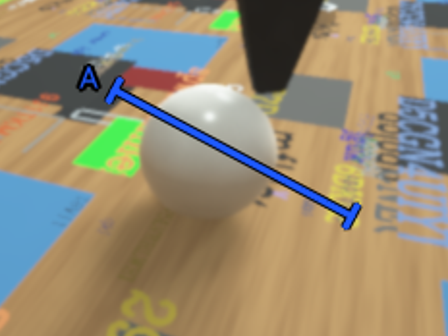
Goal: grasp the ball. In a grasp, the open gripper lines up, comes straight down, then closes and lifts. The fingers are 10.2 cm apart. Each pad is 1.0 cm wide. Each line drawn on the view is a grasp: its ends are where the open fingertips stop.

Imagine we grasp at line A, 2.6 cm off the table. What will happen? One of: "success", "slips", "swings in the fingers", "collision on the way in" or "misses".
success
